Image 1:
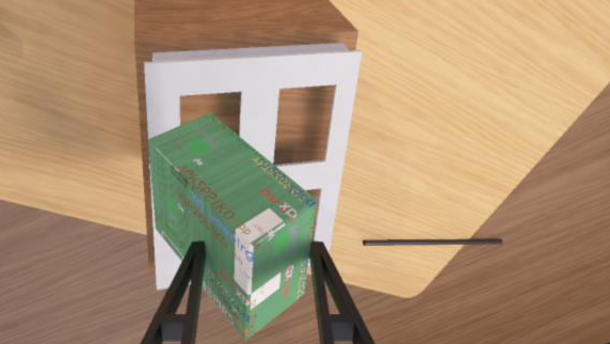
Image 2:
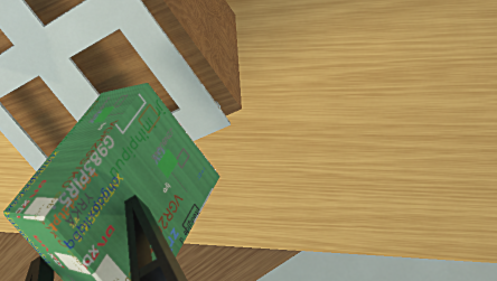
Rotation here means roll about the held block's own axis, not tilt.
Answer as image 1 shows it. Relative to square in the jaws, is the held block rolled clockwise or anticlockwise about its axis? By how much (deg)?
Clockwise, 3 degrees
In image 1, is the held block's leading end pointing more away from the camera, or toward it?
Away
